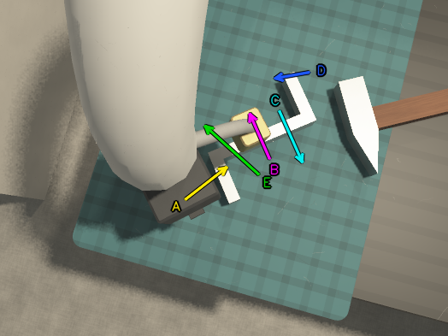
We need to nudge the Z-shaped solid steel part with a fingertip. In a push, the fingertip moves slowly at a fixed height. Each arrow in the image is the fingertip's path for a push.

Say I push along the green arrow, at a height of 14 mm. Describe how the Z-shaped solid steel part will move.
It slides, and turns clockwise by about 30° (seen from above).
